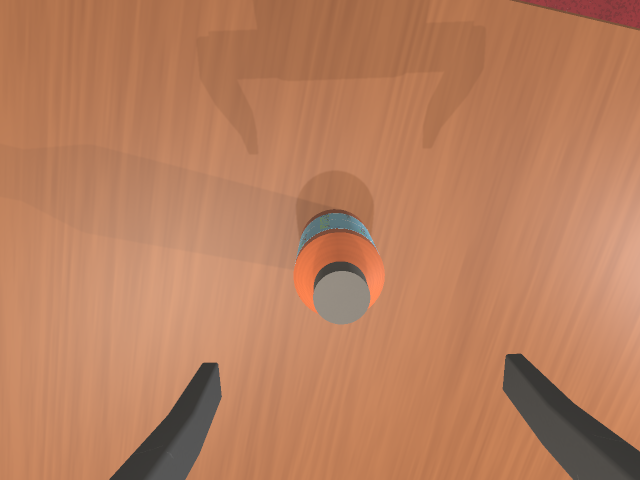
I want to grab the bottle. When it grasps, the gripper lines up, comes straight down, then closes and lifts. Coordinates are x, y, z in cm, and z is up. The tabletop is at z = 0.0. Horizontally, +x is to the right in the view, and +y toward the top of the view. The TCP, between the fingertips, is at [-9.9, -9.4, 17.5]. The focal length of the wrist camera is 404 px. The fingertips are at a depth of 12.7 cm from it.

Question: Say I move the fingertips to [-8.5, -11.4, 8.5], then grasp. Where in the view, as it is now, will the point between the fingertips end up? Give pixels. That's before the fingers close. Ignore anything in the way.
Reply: [370, 314]

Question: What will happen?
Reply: It slips out as the fingers close.

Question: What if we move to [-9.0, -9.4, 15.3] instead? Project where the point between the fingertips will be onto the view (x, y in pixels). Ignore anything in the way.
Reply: [379, 342]

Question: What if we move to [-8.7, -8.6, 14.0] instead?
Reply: [381, 307]

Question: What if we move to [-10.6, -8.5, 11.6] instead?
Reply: [332, 285]

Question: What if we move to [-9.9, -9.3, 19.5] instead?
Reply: [366, 418]
